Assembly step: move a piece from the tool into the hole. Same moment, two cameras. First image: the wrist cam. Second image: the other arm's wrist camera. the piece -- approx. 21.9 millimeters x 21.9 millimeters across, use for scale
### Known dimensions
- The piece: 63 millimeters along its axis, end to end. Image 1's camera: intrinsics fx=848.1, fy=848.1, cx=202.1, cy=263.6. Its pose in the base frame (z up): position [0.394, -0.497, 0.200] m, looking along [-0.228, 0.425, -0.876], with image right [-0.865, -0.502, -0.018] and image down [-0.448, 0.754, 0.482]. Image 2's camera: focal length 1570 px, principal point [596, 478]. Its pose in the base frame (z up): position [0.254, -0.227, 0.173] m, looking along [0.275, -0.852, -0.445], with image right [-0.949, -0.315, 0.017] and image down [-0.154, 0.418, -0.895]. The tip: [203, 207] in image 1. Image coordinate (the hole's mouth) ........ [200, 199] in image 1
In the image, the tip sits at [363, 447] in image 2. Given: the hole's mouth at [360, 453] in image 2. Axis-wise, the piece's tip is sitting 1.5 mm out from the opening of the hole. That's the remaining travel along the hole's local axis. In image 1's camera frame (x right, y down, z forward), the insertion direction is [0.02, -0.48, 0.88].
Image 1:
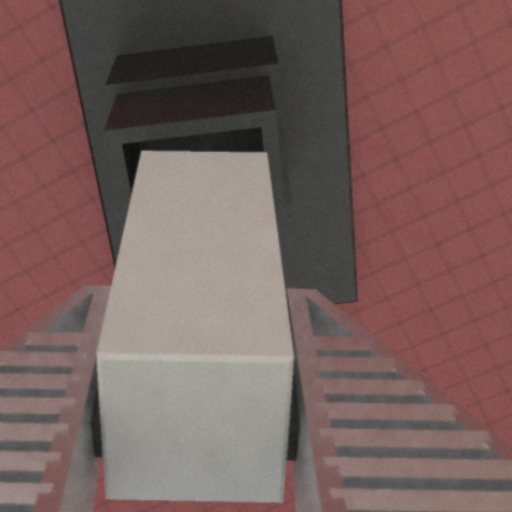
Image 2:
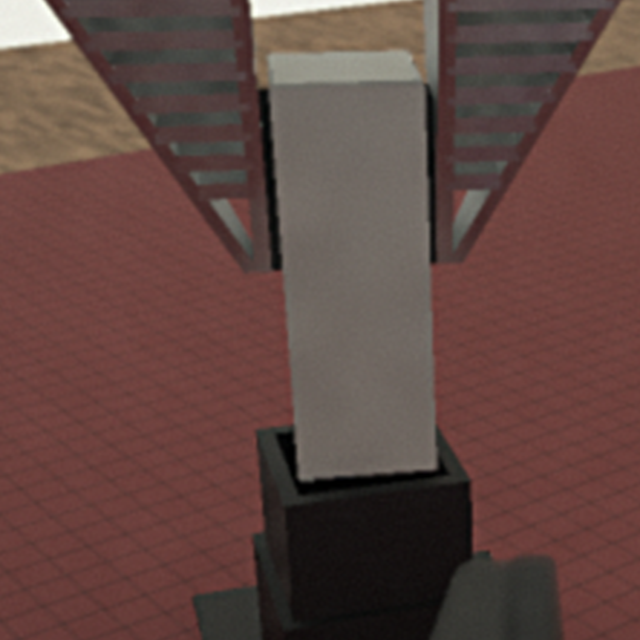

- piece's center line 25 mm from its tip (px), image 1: [201, 275]
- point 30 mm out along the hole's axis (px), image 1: [196, 281]
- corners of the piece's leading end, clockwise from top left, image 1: [144, 152], [263, 154], [258, 258], [147, 257]
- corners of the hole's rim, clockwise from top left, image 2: [273, 433], [415, 415], [451, 475], [298, 496]
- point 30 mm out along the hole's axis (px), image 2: [350, 283]
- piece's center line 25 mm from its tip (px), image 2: [356, 305]
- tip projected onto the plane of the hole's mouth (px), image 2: [364, 456]
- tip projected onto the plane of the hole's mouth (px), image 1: [203, 204]
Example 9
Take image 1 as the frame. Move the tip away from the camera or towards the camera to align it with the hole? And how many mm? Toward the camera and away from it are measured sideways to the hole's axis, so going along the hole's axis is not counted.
0.9 mm towards
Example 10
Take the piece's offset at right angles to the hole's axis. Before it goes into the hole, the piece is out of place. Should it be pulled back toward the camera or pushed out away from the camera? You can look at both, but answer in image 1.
Pulled back
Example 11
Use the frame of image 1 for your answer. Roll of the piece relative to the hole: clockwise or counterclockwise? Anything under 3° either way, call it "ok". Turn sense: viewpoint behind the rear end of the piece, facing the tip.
clockwise
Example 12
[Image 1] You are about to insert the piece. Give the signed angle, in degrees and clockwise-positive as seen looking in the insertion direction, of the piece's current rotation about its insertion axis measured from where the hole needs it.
+8°
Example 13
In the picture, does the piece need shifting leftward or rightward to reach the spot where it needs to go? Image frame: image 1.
It needs shifting leftward.
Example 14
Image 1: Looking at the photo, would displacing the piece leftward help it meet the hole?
Yes
